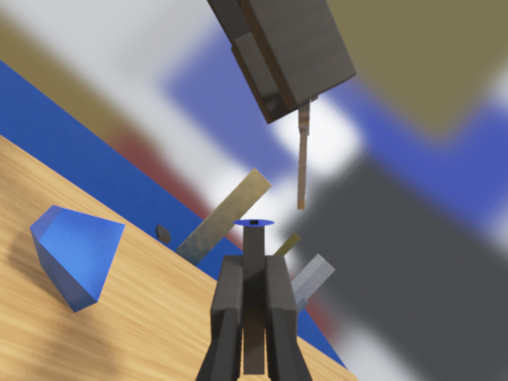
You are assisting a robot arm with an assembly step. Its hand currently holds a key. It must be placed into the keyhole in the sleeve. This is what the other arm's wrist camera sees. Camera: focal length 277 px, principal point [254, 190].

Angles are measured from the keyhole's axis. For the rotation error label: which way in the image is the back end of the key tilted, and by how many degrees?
Right, 2°

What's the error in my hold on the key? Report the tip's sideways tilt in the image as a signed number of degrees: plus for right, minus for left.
-2°

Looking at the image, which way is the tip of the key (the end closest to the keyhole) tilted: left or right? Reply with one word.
left

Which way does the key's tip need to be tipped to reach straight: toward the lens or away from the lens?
Away from the lens, by 4°.

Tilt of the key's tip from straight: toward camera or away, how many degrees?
Toward, 4°

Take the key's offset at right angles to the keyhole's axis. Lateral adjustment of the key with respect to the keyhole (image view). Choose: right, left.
Left

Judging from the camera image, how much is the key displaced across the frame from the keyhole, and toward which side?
16.2 mm toward the right
